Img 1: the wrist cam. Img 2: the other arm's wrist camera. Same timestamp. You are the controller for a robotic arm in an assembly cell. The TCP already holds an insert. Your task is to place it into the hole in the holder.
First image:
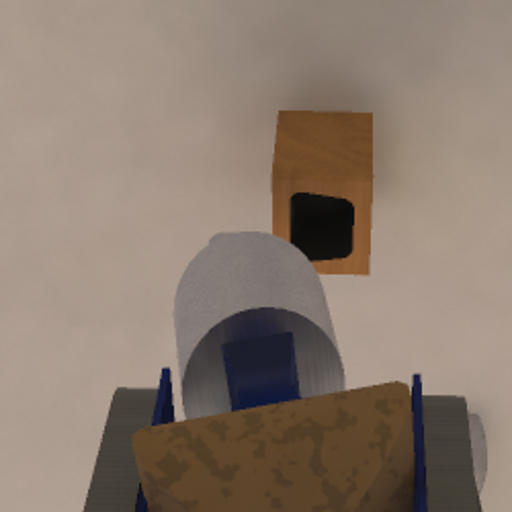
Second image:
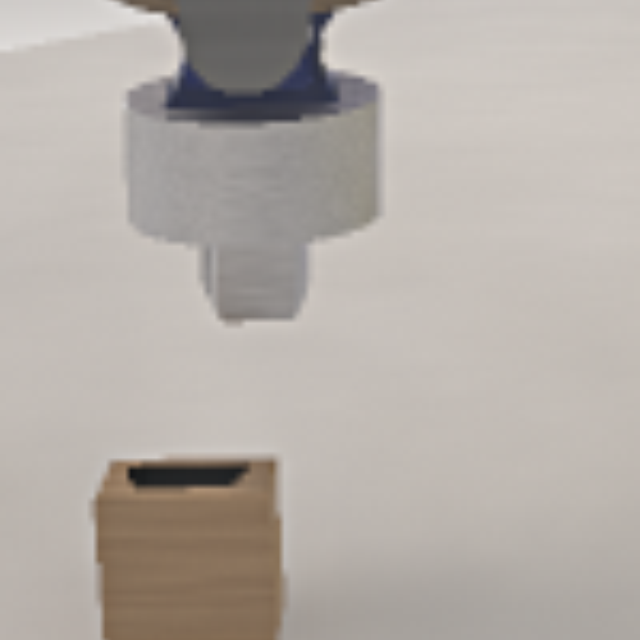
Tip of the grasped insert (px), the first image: x=240, y=258
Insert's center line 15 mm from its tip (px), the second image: x=253, y=172
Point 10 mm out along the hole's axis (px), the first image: x=319, y=277
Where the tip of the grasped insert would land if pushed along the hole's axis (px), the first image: x=249, y=185
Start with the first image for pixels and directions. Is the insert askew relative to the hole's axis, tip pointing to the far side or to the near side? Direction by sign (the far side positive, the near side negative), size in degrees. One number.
+2
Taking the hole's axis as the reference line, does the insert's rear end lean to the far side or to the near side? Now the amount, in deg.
2 deg to the near side
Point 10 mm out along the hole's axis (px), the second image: x=181, y=379
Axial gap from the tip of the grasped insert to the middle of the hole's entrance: 0.0149 m
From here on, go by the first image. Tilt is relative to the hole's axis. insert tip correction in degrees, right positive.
11
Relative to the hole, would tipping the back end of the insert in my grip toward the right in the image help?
No
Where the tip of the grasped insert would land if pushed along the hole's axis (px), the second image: x=263, y=447
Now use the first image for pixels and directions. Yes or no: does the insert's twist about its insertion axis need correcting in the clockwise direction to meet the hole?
Yes
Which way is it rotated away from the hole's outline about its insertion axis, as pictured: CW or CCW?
CCW
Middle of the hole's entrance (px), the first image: x=321, y=228
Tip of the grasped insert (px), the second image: x=257, y=308
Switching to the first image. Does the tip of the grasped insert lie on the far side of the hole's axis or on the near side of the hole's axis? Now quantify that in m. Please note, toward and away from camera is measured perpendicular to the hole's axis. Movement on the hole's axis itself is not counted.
0.0065 m to the near side
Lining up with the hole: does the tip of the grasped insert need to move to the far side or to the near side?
Far side
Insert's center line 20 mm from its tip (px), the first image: x=261, y=372
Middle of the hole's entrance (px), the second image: x=186, y=475
